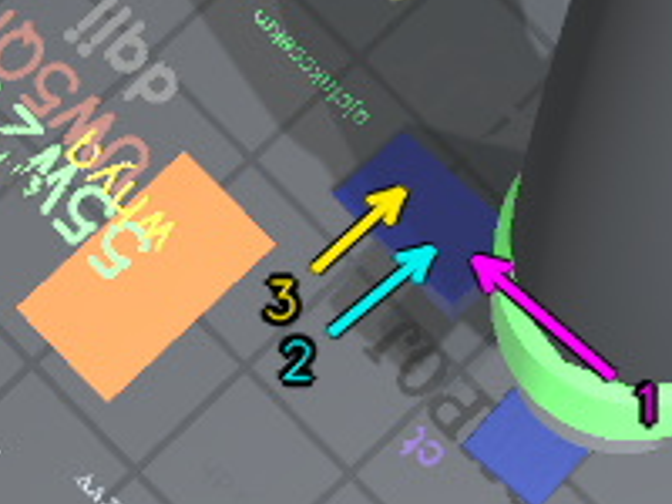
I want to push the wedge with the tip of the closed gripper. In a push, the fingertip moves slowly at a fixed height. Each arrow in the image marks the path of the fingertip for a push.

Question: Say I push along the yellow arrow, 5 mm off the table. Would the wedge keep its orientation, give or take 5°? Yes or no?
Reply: No
